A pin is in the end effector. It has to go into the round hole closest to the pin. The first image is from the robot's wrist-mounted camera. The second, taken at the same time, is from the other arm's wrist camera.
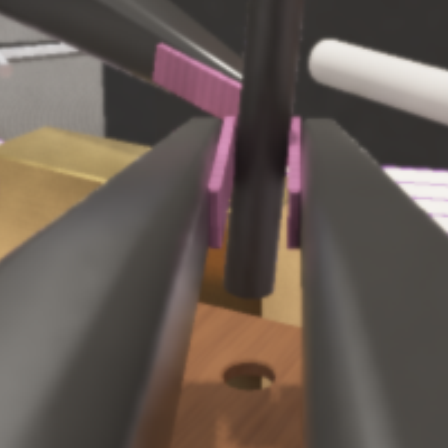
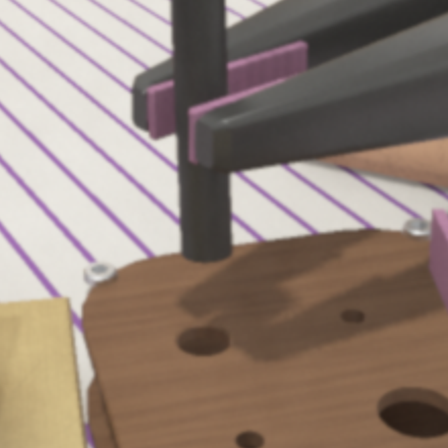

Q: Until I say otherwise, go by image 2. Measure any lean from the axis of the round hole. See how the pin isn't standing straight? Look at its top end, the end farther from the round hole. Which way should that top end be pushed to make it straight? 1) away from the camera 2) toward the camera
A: 2
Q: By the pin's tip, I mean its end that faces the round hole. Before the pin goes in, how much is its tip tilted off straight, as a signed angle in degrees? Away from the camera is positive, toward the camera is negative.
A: -6°
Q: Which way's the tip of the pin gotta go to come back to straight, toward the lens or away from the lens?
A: Away
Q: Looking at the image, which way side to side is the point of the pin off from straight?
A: Right
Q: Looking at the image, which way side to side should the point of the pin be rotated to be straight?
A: Left
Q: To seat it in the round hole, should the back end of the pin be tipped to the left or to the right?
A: right
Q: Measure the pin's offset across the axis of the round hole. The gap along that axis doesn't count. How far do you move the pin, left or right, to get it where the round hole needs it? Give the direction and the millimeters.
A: 0.6 mm left
